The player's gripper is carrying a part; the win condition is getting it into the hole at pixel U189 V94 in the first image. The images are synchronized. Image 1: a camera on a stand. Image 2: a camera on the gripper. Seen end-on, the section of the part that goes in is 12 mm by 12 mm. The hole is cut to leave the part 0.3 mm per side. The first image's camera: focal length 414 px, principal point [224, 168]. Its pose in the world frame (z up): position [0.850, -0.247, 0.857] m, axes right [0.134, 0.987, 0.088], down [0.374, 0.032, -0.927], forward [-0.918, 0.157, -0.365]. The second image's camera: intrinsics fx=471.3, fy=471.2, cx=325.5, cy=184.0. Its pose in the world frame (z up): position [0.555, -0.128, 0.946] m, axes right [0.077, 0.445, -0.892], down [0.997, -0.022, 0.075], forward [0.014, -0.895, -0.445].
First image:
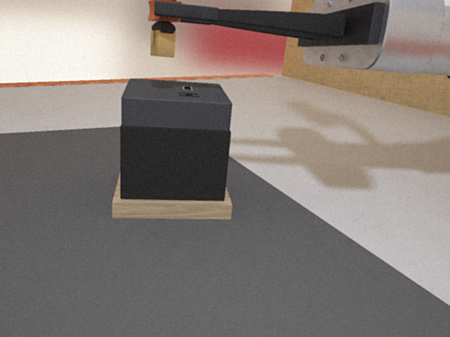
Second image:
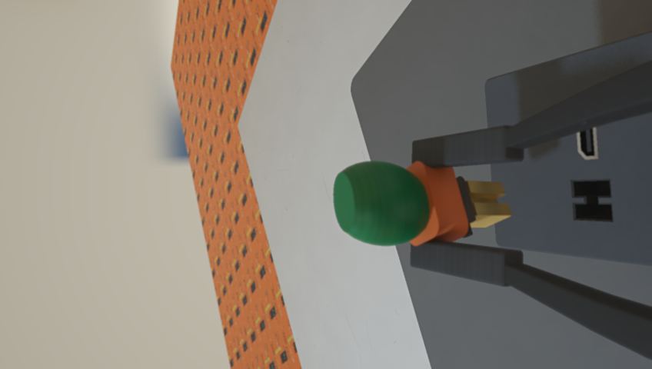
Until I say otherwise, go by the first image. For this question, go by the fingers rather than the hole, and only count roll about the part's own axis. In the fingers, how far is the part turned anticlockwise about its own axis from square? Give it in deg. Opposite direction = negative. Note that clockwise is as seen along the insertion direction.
+22
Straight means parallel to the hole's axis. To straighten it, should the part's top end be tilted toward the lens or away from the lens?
Toward the lens, 6 degrees.
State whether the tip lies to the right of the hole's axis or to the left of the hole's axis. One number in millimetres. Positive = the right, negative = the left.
-18.8
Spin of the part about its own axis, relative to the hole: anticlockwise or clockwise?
anticlockwise
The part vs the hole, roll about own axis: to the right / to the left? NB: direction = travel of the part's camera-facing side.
right
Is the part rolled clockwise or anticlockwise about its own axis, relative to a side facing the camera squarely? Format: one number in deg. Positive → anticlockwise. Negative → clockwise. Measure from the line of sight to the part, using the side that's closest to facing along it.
+22
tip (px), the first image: [162, 56]
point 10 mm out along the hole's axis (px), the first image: [189, 79]
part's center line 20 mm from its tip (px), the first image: [163, 24]
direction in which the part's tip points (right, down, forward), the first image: [-0.09, 0.96, 0.26]
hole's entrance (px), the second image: [591, 200]
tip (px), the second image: [494, 205]
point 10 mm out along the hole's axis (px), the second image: [571, 203]
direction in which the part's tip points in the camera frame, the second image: [0.89, 0.04, 0.46]
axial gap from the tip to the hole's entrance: 23.7 mm
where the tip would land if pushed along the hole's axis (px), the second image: [542, 199]
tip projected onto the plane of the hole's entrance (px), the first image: [161, 92]
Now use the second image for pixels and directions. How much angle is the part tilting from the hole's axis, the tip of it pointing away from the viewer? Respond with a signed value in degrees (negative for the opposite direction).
+2
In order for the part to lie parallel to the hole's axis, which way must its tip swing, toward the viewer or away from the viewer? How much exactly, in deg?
toward, 2 deg
